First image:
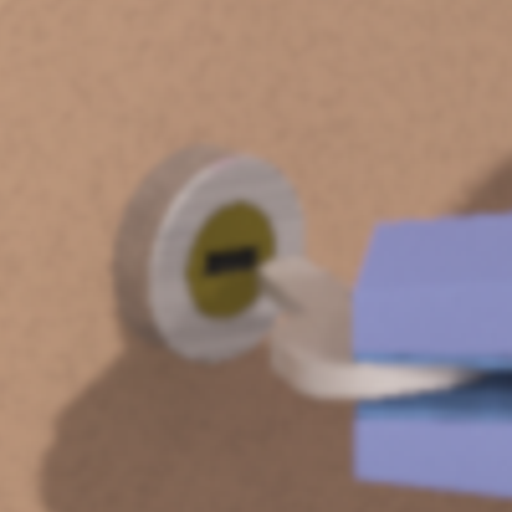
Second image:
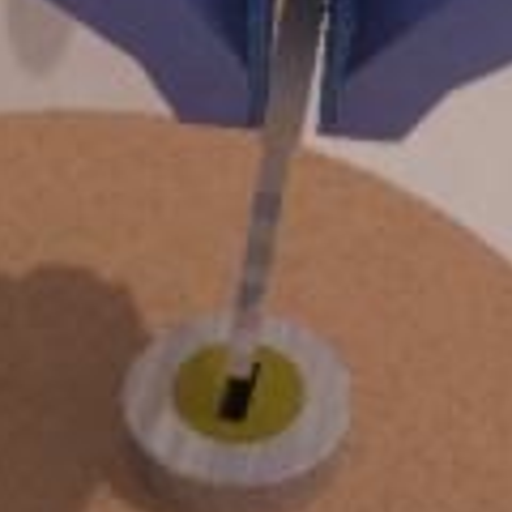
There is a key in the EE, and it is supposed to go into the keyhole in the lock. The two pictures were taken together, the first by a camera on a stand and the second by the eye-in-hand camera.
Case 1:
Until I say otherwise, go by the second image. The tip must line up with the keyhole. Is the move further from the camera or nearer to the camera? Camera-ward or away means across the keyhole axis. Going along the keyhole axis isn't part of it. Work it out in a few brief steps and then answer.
The second image: tip at [237, 372], keyhole at [238, 390]
The first image: tip at [286, 268], keyhole at [231, 260]
Let g be the gap along the axis, d the offset away from the second image's camera, and s the offset to the right in the second image
s ≈ -0.2 mm
In the second image it looks 1.9 mm out along the axis: 0.65 g + 0.76 d = 1.9
In the first image it looks 6.1 mm out along the axis: 0.72 g - 0.6 d - 0.35 s = 6.1
Solving: g = 6.1 mm, d = -2.7 mm
Final answer: further
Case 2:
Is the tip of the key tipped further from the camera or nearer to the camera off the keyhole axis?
nearer
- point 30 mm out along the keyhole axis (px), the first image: [417, 326]
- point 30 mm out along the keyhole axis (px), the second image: [251, 172]
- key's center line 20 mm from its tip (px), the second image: [270, 181]
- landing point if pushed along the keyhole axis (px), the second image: [235, 411]
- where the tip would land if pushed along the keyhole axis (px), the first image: [249, 255]
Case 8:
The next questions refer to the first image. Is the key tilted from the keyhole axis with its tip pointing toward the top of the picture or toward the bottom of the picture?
up
